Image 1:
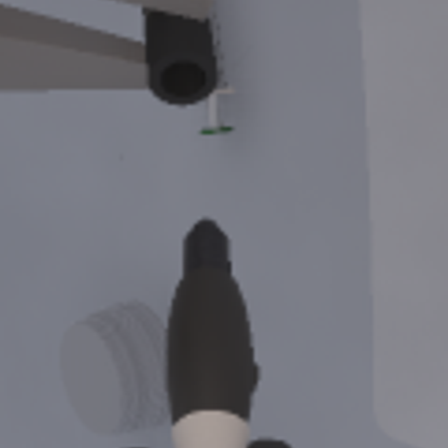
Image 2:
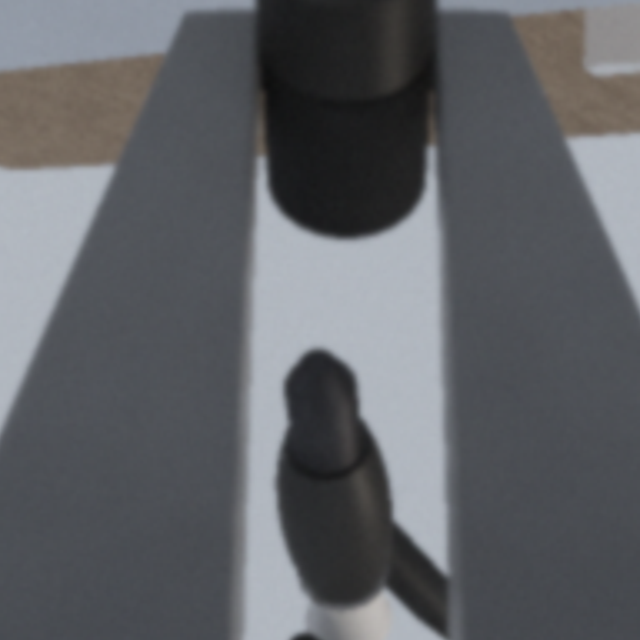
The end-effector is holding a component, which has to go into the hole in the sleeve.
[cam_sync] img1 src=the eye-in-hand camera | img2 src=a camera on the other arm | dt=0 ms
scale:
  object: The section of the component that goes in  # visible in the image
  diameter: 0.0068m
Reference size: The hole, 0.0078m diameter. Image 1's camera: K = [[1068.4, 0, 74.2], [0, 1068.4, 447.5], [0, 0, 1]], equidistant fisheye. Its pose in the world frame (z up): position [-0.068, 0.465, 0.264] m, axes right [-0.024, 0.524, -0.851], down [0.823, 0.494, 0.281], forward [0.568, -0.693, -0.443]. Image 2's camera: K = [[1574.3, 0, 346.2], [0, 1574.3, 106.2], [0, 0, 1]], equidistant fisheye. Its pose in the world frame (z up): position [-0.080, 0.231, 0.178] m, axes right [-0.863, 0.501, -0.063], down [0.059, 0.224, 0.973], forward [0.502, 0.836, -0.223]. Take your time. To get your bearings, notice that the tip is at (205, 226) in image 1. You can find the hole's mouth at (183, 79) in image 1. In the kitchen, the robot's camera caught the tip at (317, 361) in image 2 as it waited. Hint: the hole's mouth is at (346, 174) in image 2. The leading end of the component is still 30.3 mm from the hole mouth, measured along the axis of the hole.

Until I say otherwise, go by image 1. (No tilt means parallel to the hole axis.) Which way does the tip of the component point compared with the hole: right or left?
Right
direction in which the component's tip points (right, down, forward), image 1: [0.06, -0.81, 0.58]
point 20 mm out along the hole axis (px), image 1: (191, 162)
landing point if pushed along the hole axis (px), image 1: (191, 94)
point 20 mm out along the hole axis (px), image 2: (346, 324)
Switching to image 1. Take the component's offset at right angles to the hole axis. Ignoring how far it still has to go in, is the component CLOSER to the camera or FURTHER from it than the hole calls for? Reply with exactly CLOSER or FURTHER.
FURTHER
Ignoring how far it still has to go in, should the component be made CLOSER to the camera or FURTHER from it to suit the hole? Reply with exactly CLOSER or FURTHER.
CLOSER
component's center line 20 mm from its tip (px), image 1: (208, 325)
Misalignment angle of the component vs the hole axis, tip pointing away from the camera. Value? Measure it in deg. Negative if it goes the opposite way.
5
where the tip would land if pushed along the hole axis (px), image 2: (311, 146)
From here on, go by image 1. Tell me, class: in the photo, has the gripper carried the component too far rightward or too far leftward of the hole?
It has carried it too far rightward.
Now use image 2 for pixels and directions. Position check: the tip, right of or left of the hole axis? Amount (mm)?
2.6 mm left
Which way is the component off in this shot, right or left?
It's off to the left.
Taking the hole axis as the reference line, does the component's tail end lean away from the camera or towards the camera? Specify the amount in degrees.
5 deg towards
